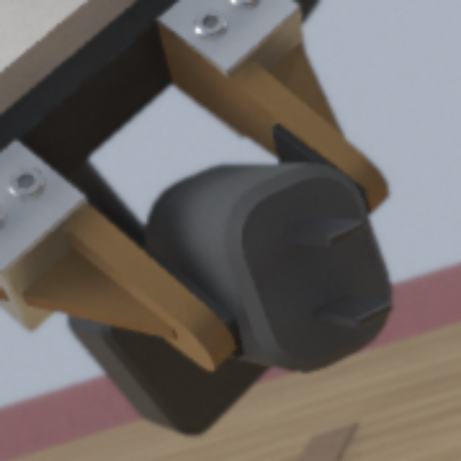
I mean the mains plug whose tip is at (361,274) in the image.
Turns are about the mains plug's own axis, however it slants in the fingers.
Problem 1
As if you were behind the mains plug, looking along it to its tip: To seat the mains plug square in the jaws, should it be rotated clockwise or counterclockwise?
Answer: clockwise

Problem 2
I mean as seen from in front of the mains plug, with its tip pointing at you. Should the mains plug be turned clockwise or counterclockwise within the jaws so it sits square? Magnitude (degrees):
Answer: counterclockwise, 19°
